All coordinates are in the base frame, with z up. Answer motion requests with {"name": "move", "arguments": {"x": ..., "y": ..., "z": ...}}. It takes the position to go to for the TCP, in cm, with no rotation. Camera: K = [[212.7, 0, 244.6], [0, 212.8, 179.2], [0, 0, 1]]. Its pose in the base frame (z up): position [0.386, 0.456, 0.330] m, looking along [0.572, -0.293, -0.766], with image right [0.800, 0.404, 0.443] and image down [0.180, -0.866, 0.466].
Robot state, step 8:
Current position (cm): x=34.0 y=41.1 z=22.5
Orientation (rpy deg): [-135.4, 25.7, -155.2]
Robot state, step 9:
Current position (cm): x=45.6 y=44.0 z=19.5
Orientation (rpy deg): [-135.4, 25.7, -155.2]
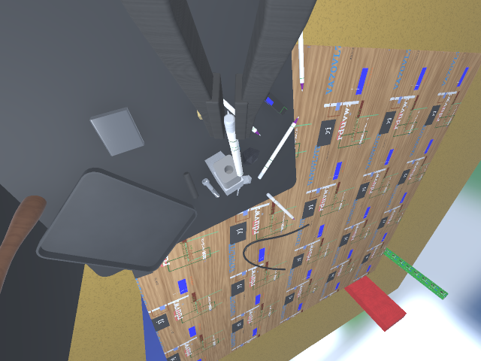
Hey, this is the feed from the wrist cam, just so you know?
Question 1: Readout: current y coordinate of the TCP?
44.0 cm
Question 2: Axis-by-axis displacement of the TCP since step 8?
x=11.6 y=2.9 z=-3.0
